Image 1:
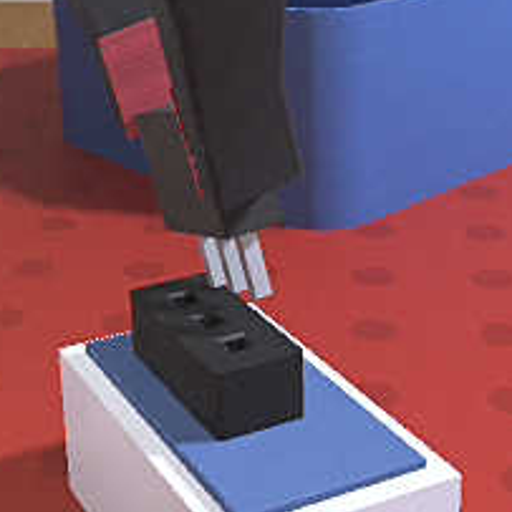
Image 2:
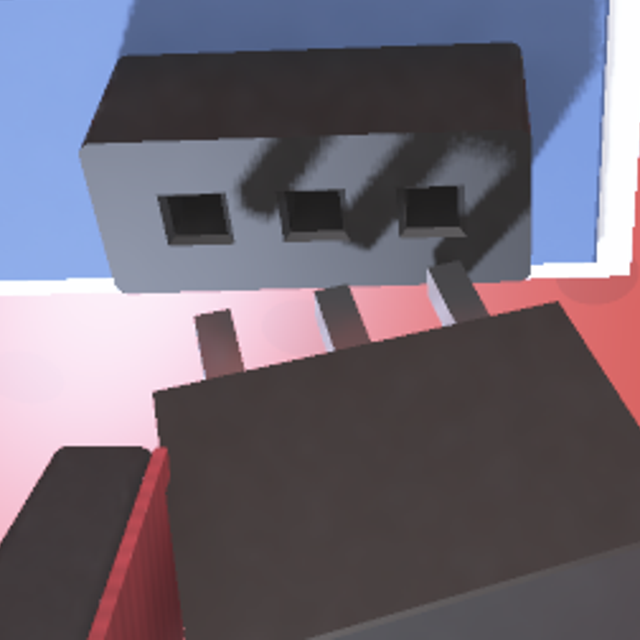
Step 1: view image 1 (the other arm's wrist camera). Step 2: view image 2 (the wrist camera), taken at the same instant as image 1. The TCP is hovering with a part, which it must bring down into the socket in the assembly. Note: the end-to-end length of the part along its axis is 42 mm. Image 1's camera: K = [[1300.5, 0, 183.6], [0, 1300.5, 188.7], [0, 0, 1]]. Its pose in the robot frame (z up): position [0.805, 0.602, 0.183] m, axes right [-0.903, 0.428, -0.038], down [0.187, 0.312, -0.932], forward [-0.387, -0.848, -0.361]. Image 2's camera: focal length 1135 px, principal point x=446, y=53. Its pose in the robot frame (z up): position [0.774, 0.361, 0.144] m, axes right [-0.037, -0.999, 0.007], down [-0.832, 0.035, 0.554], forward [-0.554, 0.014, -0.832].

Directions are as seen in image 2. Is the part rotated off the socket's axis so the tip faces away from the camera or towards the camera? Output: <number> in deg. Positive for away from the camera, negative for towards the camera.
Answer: 10
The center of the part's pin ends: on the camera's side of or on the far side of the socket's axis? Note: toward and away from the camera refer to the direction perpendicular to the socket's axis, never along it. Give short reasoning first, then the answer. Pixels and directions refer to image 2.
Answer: Image 2: tip at x=331, y=301, socket at x=313, y=216
Image 1: tip at x=239, y=289, socket at x=212, y=319
Let g be the gap along the axis, d the offset away from image 2's camera, and s the offset to the right in image 2
s ≈ 2.8 mm
In image 2 it looks 8.3 mm out along the axis: 0.67 g + 0.74 d - 0.01 s = 8.3
In image 1 it looks 6.2 mm across the axis (right is positive): 0.97 d - 0.26 s = 6.2
Solving: g = 4.5 mm, d = 7.1 mm
Answer: Far side
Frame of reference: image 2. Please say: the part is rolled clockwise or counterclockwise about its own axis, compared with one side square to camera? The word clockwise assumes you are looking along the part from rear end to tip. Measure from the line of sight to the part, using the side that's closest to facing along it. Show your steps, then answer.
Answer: Across its tip, its midline runs from x=195, y=330 to x=459, y=274
Square to the camera, that would run from x=202, y=353 to x=456, y=251
So it's rolled about 13° clockwise
Answer: Clockwise
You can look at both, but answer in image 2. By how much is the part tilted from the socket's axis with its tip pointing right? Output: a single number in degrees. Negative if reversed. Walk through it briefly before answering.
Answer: Tip at x=331, y=301
30 mm back along its center line: x=416, y=531
If it were straight, that would be at x=303, y=577
The difference has a component of 106.2 px right
At about 12.5 px/mm, that's 106.2 / 12.5 = 8.5 mm
Its rear end leans asin(8.5 / 30) = 16° that way, so its tip points left
Answer: -16
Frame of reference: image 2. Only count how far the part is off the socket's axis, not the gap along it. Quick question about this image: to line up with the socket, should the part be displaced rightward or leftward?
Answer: It should be displaced leftward.
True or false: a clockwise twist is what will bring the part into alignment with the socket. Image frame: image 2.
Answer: False
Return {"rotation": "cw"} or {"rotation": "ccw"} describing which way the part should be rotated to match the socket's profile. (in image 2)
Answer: {"rotation": "ccw"}
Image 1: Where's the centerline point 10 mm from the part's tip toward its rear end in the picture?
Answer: x=227, y=245
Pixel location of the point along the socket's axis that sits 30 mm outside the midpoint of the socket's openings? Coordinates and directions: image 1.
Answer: x=207, y=188
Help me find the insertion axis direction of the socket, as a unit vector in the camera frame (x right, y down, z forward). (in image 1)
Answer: [0.04, 0.93, 0.36]
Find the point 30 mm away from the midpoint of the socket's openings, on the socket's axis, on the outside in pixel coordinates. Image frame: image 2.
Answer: x=280, y=470
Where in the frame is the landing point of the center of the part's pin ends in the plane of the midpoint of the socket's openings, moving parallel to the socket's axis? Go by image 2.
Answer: x=335, y=269
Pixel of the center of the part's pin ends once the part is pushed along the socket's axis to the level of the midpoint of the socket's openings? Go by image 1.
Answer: x=240, y=308
